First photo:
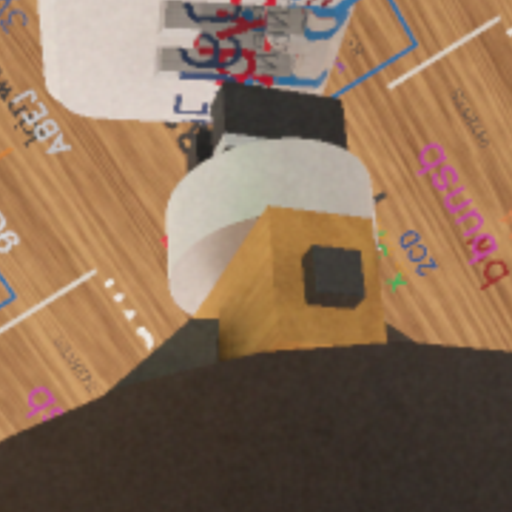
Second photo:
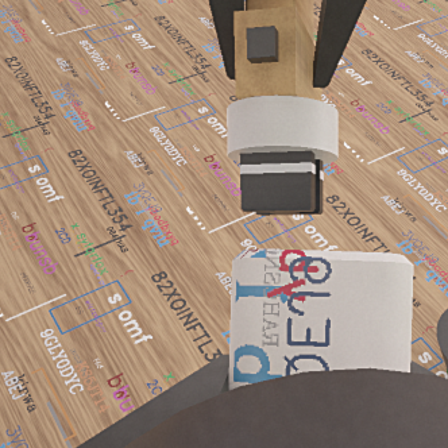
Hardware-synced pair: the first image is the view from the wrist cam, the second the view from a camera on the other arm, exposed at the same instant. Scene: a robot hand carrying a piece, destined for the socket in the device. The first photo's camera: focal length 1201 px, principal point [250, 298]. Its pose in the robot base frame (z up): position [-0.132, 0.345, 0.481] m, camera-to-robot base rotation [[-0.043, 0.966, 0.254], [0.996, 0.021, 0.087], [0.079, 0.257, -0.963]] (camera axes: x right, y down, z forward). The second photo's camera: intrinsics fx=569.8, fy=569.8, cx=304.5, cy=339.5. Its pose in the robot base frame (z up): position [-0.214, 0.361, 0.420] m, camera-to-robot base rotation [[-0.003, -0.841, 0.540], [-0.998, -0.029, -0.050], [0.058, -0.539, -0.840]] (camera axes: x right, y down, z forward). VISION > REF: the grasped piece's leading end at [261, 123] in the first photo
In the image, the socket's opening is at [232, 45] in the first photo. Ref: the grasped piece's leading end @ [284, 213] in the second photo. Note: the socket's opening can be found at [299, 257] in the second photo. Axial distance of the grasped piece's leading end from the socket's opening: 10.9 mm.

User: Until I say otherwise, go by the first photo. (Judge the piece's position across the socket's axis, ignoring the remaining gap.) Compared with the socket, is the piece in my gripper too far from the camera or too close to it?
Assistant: It's too far from the camera.

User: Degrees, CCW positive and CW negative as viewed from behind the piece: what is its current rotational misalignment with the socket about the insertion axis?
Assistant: -12°

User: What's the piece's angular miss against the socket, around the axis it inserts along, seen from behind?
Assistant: 12 degrees clockwise

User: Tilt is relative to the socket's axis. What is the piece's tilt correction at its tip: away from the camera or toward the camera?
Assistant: The tip needs 8° toward the camera.

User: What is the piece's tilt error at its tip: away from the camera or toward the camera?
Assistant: The tip is off by 8° away from the camera.

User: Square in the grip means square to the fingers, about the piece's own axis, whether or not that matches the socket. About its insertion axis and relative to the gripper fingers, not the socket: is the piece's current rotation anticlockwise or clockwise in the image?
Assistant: clockwise

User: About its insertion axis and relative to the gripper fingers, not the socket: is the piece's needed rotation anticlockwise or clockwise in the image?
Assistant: anticlockwise

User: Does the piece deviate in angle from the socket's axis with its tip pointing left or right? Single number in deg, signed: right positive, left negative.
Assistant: -3
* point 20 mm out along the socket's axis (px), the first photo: [232, 180]
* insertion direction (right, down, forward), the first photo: [-0.01, -0.95, 0.32]
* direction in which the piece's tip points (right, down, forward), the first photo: [-0.06, -0.90, 0.44]
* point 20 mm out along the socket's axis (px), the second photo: [301, 174]
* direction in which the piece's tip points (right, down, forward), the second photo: [0.00, 0.99, 0.15]
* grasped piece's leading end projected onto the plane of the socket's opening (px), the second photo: [282, 258]
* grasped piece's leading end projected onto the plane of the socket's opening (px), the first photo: [260, 51]
